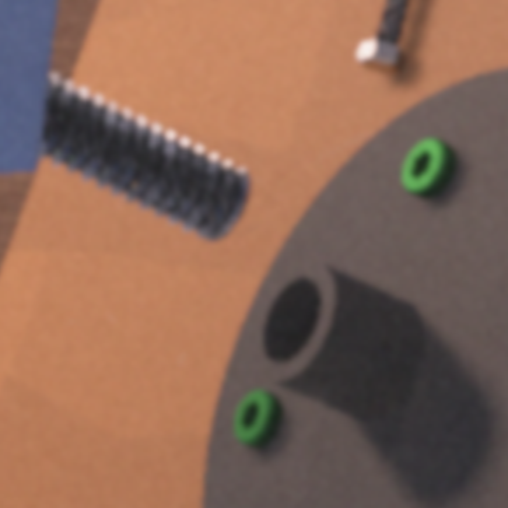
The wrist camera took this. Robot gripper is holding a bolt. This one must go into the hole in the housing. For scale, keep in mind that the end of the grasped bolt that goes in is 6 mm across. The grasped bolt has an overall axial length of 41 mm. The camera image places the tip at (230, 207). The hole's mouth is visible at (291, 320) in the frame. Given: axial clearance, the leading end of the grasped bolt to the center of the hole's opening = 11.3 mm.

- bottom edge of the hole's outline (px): (272, 361)
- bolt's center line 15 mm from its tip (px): (48, 117)
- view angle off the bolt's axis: 68 degrees
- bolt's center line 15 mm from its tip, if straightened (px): (54, 126)
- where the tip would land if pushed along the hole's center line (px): (355, 265)
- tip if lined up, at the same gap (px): (168, 265)
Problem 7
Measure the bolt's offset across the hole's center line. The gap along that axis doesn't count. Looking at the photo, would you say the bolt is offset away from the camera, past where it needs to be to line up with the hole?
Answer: No
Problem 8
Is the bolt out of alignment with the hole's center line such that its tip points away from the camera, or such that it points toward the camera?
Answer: toward
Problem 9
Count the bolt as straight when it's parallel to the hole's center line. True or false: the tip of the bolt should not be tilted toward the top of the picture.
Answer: False
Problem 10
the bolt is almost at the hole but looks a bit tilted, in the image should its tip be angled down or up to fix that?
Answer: its tip should be angled up.
